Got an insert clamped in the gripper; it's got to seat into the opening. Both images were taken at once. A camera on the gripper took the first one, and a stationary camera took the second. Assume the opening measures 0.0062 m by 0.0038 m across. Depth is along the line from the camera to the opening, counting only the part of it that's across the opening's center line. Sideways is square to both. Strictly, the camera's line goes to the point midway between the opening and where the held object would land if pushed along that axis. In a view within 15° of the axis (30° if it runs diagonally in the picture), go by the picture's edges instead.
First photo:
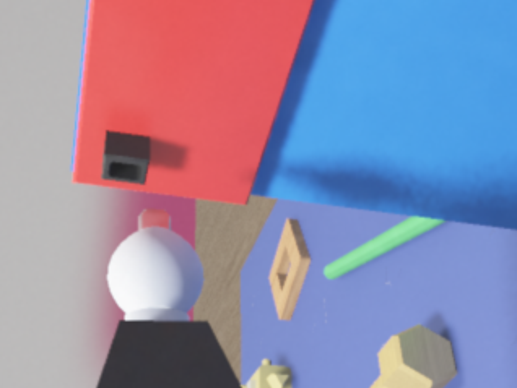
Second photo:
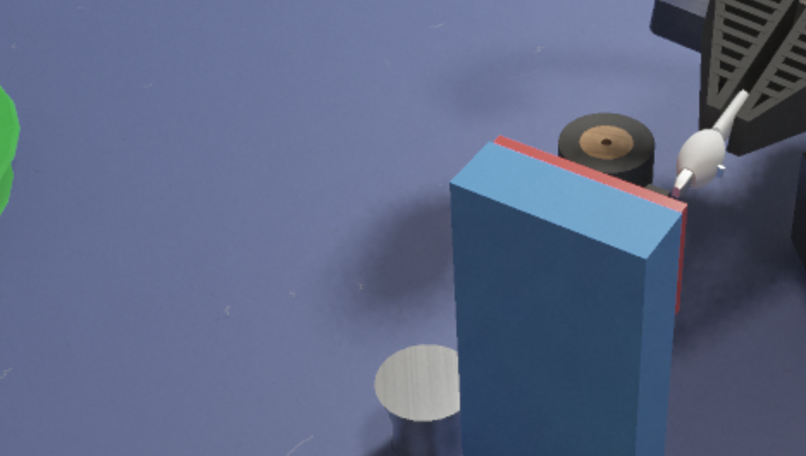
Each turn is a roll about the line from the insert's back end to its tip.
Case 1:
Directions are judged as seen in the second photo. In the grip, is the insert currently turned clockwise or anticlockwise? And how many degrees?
0°
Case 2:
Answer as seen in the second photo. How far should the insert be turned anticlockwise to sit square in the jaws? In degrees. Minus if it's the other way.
0
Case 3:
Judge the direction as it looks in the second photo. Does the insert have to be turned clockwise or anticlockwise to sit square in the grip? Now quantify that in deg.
0°
